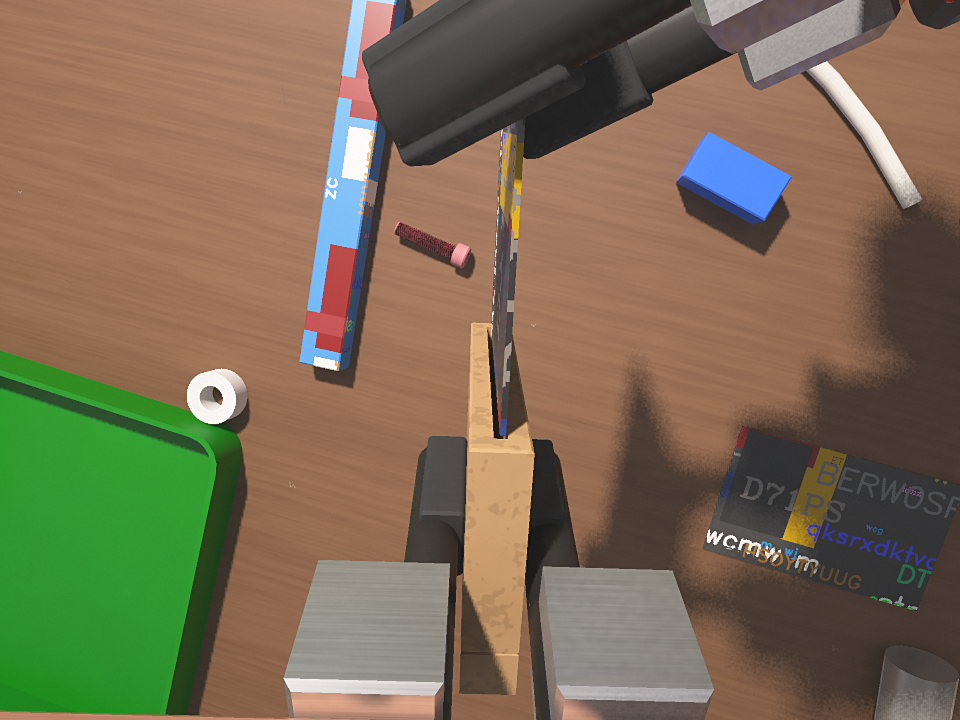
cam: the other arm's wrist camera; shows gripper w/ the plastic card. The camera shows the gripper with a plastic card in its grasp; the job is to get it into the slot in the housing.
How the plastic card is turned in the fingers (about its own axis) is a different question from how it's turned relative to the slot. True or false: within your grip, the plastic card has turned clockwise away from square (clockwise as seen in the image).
False
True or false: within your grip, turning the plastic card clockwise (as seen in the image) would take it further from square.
False
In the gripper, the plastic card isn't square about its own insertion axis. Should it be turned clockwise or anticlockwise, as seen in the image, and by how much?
clockwise, 25.4°
